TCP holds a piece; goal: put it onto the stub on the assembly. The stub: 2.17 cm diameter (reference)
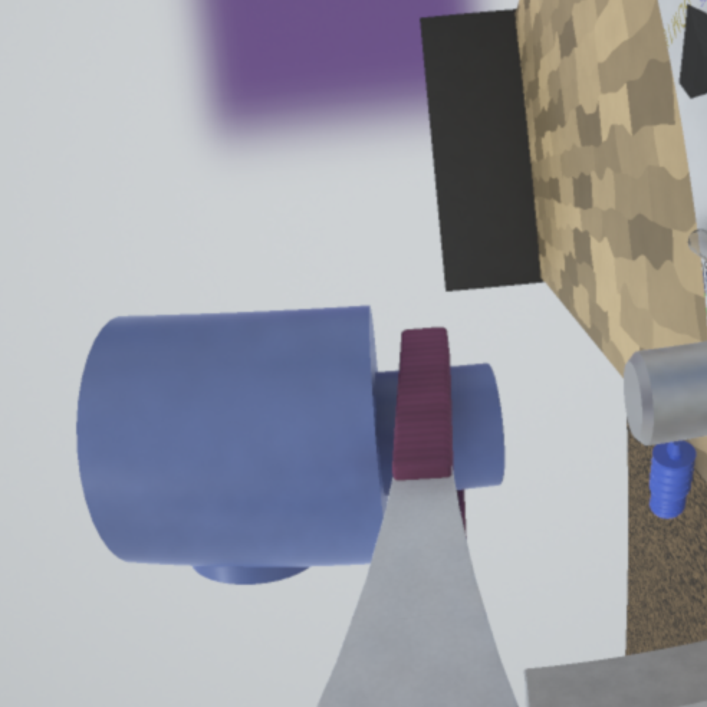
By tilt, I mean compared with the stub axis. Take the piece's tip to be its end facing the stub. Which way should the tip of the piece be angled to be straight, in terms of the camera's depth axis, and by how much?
Toward the camera, 7.3°
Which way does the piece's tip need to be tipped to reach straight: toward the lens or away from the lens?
Toward the lens, by 7.3°.
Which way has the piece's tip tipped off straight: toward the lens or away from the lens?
Away from the lens, by 7.3°.
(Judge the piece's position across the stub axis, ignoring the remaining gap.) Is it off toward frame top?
No
